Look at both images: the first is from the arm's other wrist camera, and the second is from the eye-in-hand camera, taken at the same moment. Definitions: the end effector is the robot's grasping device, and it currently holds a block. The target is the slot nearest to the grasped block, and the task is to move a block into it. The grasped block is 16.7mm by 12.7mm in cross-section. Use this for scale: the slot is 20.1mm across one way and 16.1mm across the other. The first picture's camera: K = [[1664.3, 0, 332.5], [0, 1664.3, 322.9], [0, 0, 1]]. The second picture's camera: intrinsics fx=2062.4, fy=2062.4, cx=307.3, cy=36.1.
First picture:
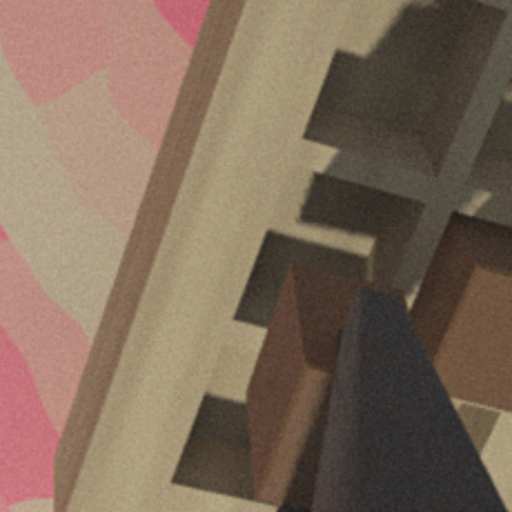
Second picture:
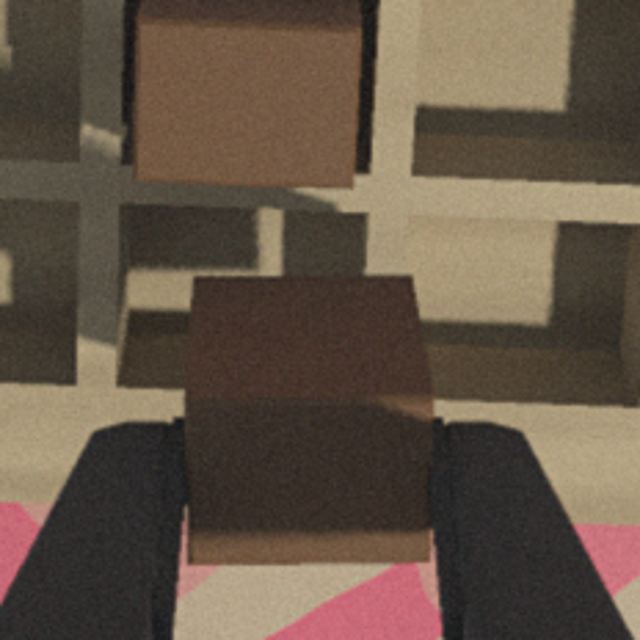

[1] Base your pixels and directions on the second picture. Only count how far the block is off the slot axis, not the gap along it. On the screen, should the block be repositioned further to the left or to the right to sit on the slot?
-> It should be repositioned further to the left.

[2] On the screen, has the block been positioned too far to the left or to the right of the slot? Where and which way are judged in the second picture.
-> It has been positioned too far to the right.

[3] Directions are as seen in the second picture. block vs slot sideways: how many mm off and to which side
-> 5 mm, right

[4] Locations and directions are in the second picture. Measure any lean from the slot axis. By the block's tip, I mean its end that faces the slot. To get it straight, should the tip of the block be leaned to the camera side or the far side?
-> Lean it 2° to the far side.

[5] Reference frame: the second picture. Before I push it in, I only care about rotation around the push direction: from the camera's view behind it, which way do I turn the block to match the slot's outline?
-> Clockwise
